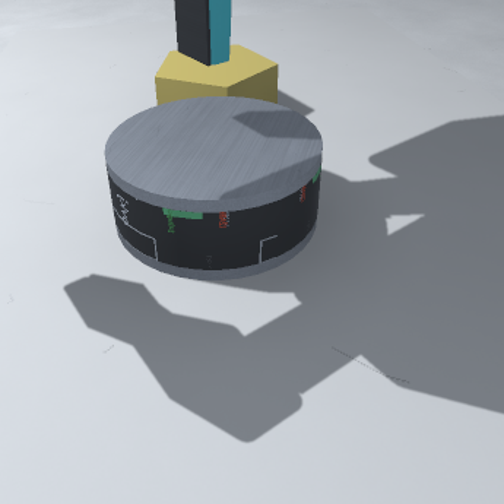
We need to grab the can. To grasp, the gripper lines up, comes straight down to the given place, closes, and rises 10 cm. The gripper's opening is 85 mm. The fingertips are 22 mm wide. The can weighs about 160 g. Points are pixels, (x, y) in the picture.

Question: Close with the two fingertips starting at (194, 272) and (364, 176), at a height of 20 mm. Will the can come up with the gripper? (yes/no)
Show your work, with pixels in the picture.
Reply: Way in: clear.
The fingers overlap it by 15 mm from their tips.
They meet a corner or a slope.
That's too steep for friction to hold.
Answer: no
